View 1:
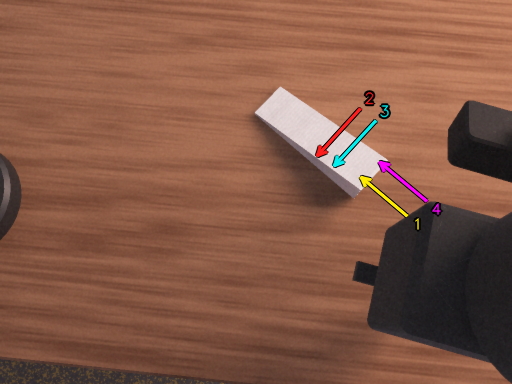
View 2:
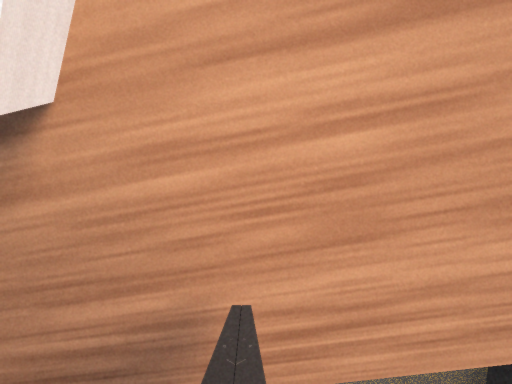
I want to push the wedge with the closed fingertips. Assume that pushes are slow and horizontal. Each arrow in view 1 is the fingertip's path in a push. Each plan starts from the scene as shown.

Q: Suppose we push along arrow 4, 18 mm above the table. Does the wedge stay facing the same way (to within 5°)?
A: Yes

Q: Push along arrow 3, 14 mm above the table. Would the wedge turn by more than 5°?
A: Yes
